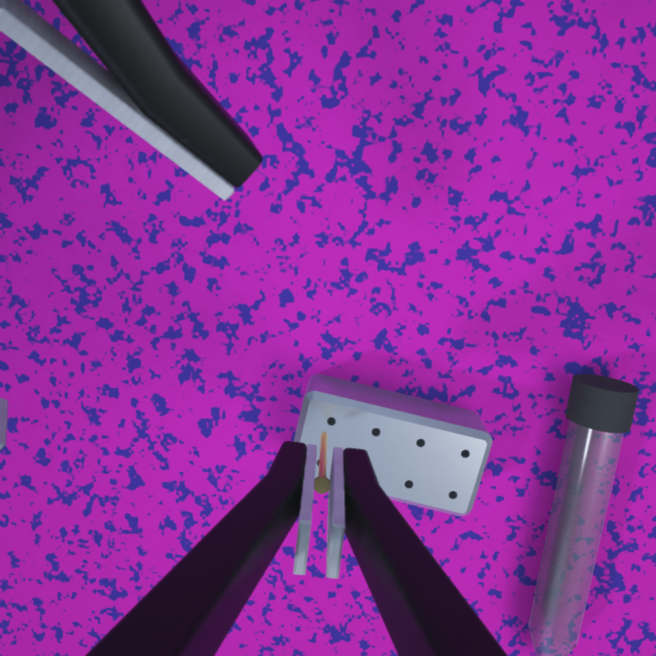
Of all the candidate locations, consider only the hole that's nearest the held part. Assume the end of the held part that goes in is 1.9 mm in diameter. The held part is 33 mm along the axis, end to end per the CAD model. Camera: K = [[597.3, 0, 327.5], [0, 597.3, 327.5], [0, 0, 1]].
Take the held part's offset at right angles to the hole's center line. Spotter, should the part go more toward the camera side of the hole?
Yes
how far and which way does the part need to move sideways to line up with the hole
1.6 mm right
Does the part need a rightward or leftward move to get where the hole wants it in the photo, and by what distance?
Rightward, 1.6 mm
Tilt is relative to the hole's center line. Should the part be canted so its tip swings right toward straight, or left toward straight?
Right
